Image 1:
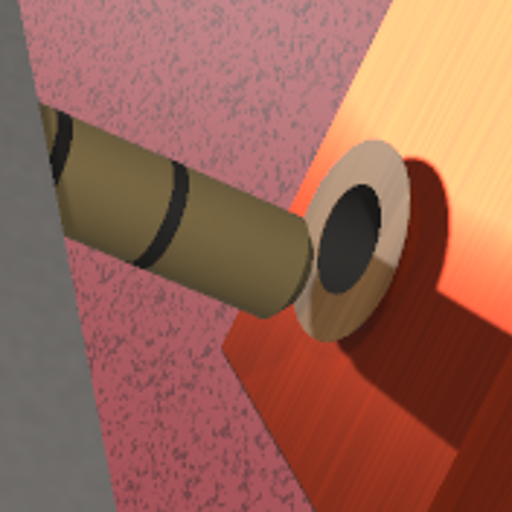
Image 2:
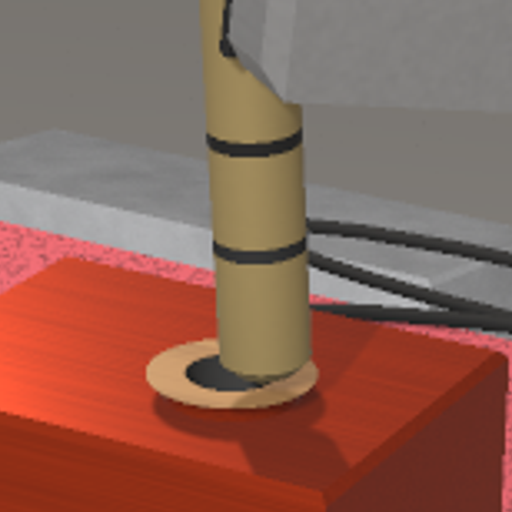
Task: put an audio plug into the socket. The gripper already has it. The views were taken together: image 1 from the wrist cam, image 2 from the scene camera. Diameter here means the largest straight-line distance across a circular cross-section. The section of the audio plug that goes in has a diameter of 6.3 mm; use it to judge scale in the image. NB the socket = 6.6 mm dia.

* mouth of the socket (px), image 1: (348, 239)
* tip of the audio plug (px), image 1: (292, 272)
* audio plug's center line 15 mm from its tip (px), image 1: (69, 176)
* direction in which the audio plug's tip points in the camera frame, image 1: [0.88, 0.42, 0.24]
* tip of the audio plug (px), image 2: (266, 368)
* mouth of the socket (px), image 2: (231, 373)
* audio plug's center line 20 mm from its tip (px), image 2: (252, 89)
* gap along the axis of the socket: 1.6 mm
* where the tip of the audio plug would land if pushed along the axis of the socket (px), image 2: (265, 389)
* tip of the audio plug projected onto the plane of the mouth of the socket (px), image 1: (315, 280)

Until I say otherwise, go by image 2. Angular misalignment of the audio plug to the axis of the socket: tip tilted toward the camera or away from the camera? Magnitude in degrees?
away, 1°

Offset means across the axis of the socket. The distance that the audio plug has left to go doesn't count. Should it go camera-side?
No.
